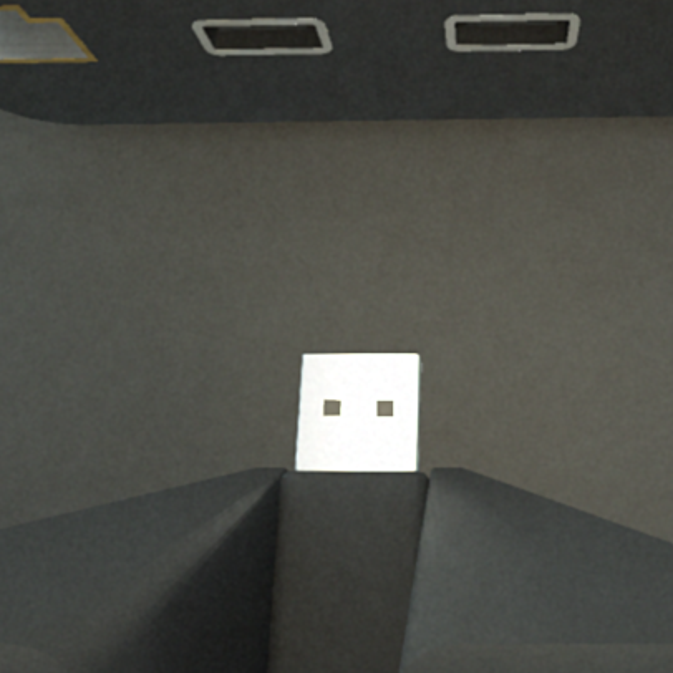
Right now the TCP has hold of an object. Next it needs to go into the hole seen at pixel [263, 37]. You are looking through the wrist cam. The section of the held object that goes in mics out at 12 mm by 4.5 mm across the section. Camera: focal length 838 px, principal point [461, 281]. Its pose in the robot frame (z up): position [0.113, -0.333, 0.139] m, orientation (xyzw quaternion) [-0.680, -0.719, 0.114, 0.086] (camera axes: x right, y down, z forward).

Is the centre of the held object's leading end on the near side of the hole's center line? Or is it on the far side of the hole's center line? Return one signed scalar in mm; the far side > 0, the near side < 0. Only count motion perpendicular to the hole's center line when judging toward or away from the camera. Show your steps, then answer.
Leading end at [363, 357], hole at [263, 37]
Gap along the axis ≈ 34.0 mm
Pushed straight in, it lands at [373, 68]
Its miss has a component of 20.4 px to the far side
Scale that way ≈ 4.76 px/mm
Offset = 20.4 / 4.76 = 4.3 mm
Answer: 4.3
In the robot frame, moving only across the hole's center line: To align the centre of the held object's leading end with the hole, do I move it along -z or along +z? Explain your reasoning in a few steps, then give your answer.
Move right ≈ -12.2 mm, along [-0.06, 0.97, -0.22]
Move to the far side ≈ -4.3 mm, along [0.01, -0.22, -0.98]
z: -12.2 × -0.22 + -4.3 × -0.98 = 6.9 mm
Answer: +z
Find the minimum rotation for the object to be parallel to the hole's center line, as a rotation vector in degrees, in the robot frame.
[0, 1, 0]
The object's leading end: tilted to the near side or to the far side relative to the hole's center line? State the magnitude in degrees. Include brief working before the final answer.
If it were straight, the object would be seen about 79° from end-on
It's seen about 78° from end-on
Its tail end leans 79 - 78 = 1° to the near side, so its leading end points to the far side
Answer: far side, 1°
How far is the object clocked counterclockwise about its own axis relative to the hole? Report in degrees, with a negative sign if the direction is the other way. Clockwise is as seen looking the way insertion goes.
-2
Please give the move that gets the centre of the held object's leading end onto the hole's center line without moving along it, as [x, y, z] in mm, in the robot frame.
[0.7, -11.0, 6.9]
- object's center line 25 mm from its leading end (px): [352, 613]
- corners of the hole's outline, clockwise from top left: [200, 25], [315, 23], [323, 48], [214, 50]
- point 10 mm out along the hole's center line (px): [257, 120]
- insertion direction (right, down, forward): [0.00, -0.96, 0.28]
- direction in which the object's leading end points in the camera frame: [0.01, -0.95, 0.30]
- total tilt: 1°
